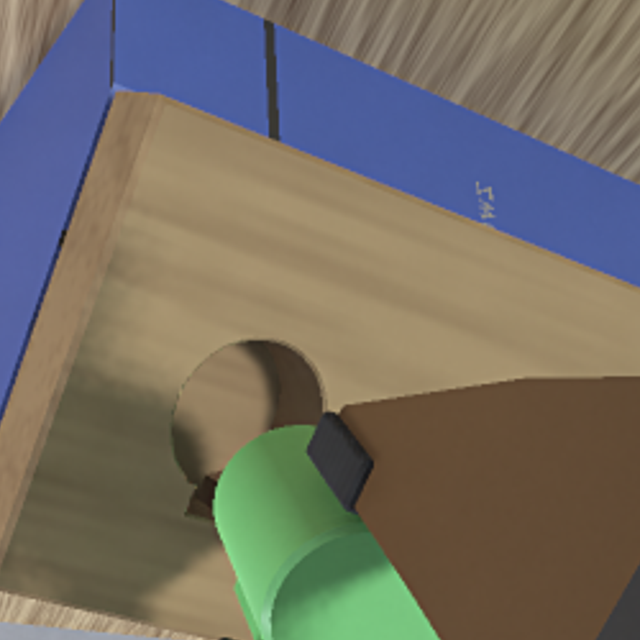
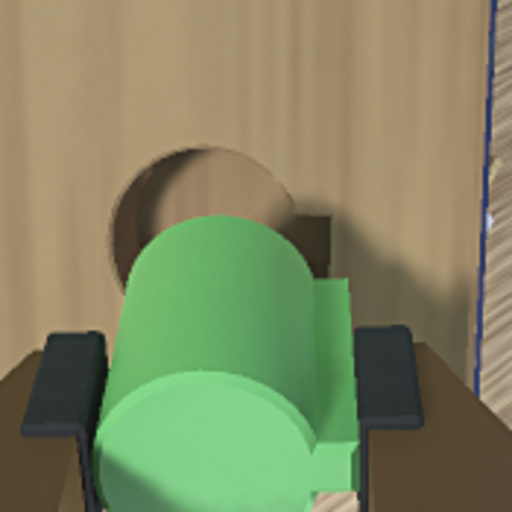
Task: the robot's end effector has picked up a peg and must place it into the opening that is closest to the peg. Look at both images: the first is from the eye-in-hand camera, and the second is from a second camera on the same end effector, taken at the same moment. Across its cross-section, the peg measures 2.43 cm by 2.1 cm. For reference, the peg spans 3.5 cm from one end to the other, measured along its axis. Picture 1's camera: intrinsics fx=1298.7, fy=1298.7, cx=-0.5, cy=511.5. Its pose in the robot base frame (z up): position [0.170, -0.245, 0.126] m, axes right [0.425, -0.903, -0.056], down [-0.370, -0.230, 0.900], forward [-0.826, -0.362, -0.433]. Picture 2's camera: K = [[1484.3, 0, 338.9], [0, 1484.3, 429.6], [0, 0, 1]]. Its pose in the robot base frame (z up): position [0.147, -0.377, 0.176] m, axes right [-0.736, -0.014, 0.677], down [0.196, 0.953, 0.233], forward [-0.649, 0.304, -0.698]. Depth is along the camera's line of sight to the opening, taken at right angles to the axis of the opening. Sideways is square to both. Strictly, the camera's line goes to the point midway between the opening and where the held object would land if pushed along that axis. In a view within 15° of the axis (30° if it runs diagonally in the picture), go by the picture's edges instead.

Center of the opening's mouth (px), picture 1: [250, 422]
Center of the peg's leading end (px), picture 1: [293, 500]
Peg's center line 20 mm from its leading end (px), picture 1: [330, 561]
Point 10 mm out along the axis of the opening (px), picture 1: [283, 441]
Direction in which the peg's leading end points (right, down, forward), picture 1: [0.00, -0.37, 0.93]
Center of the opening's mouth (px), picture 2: [206, 247]
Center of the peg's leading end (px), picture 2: [222, 299]
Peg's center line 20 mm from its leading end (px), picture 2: [214, 393]
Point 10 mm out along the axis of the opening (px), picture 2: [190, 262]
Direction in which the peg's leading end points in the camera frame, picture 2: [-0.03, -0.53, 0.84]
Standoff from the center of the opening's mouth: 20.4 mm
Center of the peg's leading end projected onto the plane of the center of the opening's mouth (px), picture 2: [251, 263]
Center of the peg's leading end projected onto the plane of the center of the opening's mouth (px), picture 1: [224, 455]
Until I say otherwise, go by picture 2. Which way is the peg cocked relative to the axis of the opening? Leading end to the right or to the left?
Left
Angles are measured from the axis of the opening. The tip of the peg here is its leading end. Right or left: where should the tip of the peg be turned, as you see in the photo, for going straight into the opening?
right
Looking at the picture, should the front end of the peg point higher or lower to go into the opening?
lower
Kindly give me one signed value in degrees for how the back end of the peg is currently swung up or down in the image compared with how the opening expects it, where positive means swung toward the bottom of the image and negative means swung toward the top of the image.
+14.7°
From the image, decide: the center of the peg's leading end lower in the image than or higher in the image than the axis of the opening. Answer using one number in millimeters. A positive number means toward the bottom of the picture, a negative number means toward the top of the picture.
+2.0
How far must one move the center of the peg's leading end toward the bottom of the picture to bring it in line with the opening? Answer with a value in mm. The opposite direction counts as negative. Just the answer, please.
-2.0
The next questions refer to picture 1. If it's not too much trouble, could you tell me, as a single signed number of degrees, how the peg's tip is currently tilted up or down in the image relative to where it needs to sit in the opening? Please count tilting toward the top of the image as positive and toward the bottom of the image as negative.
+10.3°
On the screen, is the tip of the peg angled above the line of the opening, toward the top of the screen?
Yes
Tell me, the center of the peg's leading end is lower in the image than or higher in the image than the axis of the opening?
Lower
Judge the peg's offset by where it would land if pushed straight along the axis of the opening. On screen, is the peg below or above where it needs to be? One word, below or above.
below
